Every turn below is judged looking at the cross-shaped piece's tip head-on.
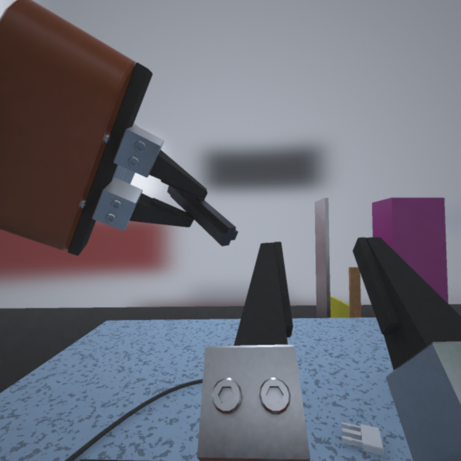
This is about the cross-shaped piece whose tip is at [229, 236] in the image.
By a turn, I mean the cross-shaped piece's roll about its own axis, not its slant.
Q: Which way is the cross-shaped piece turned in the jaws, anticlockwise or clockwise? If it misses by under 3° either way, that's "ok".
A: Anticlockwise
